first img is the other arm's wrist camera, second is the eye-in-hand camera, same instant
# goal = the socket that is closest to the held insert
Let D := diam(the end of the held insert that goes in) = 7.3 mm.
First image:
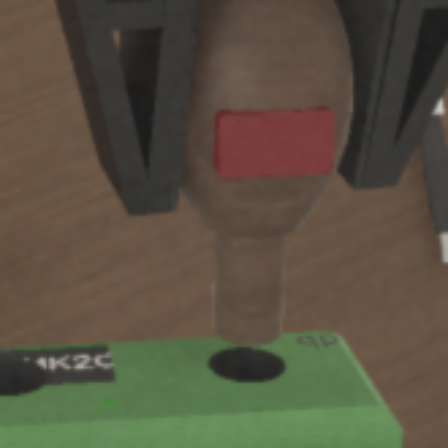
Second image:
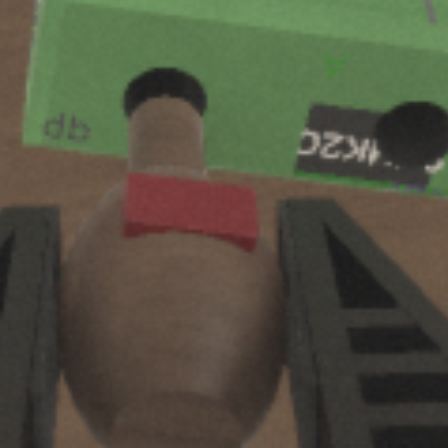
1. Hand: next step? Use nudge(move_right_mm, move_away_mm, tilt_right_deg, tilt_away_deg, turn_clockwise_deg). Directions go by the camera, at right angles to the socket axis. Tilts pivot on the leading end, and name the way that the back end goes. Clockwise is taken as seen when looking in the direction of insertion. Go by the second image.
nudge(0.0, 0.0, 0, 0, 0)

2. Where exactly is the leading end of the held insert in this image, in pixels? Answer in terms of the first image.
(247, 331)

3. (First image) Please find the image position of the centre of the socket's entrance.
(246, 364)

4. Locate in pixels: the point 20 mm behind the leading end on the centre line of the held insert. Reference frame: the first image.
(252, 148)

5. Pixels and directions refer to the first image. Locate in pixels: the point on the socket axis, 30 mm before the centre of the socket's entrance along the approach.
(254, 88)

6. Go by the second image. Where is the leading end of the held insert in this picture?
(165, 126)

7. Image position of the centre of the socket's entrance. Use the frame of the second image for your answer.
(164, 102)

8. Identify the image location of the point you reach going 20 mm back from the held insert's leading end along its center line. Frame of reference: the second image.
(170, 269)

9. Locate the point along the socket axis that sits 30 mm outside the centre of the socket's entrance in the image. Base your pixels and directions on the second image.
(171, 321)

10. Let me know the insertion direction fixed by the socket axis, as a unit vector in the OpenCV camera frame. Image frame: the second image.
[0.00, -0.45, 0.89]

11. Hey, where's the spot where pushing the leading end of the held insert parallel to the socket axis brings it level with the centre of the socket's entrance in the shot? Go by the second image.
(164, 102)

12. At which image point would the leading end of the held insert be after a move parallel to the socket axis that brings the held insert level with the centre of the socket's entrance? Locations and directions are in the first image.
(246, 364)

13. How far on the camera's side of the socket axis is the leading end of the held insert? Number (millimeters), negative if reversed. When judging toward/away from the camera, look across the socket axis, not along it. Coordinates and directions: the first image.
0.0
